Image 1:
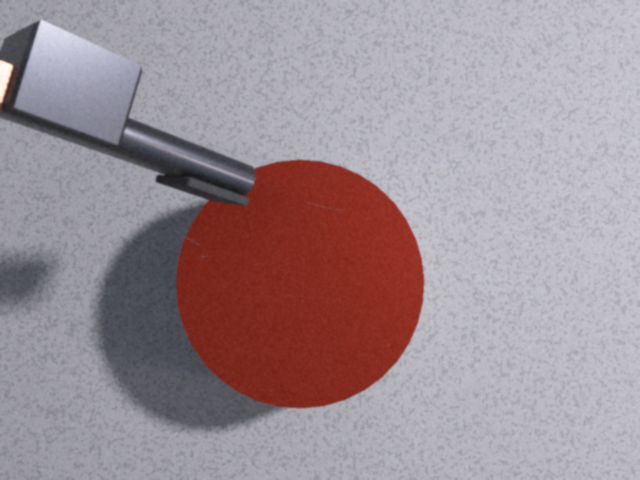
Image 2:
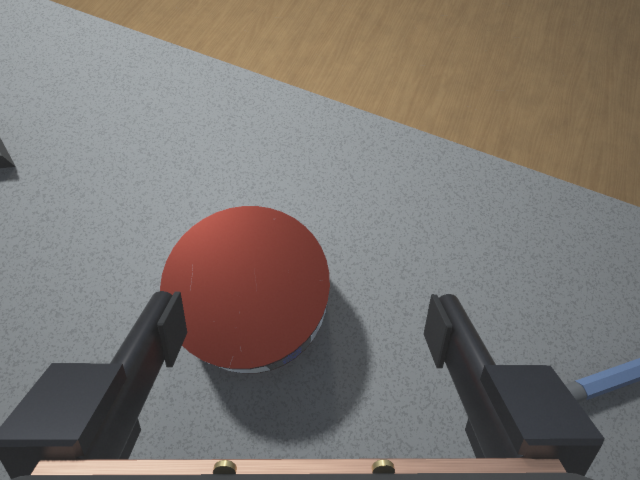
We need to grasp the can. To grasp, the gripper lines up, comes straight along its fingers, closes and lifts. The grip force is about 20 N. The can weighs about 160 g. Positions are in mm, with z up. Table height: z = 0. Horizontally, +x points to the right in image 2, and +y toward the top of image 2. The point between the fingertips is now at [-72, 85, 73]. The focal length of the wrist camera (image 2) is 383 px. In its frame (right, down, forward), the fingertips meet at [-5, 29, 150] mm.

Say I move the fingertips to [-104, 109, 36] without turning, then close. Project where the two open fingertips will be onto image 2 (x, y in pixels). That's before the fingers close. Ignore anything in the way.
[147, 279] and [338, 281]

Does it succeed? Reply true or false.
true
